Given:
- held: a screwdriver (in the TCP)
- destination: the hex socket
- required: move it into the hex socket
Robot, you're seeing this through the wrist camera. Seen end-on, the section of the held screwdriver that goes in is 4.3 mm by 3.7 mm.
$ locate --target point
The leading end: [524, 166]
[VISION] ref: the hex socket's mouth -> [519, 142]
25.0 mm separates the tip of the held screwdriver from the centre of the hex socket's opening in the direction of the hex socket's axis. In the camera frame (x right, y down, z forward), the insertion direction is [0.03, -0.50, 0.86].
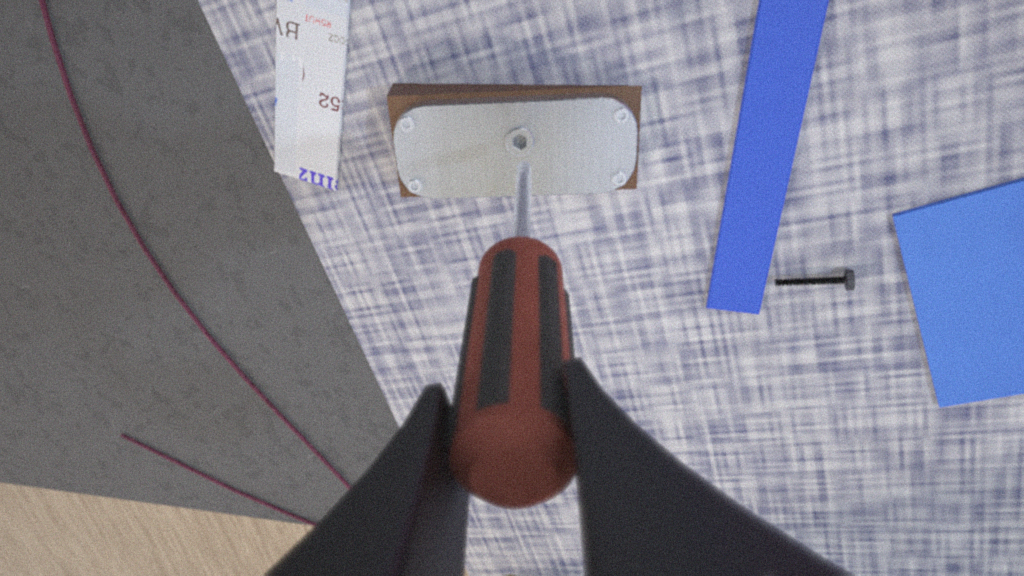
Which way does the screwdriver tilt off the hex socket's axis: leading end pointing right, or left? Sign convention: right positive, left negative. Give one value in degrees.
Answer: 0
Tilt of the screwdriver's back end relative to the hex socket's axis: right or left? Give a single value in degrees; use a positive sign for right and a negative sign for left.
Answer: 0
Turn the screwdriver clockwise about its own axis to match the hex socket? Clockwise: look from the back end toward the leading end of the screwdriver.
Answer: yes
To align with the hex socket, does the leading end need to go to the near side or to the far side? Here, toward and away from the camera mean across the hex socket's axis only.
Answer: far side
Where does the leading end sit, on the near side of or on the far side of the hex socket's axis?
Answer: near side
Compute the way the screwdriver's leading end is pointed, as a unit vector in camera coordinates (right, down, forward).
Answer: [0.03, -0.50, 0.86]
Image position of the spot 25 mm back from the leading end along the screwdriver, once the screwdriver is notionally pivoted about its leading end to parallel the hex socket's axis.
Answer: [522, 200]
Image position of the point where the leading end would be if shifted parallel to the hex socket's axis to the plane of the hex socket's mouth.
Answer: [525, 140]
